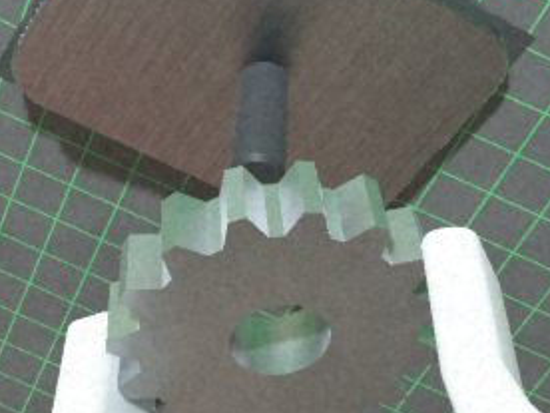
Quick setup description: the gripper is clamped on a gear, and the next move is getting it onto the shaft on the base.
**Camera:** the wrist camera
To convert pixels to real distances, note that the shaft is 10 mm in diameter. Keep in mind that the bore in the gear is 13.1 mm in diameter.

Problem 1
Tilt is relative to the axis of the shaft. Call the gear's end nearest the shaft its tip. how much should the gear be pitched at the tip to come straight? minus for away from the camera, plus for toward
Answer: +2.1°

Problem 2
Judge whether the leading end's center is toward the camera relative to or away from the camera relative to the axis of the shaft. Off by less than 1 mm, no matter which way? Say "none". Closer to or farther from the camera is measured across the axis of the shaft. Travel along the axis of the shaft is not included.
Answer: Toward

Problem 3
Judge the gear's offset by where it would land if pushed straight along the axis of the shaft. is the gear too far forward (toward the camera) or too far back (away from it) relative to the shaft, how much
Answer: too far forward, 14.4 mm

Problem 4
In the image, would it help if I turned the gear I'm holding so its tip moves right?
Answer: Yes
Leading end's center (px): [274, 285]
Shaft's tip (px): [257, 178]
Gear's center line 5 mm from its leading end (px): [277, 316]
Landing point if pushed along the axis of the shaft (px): [281, 117]
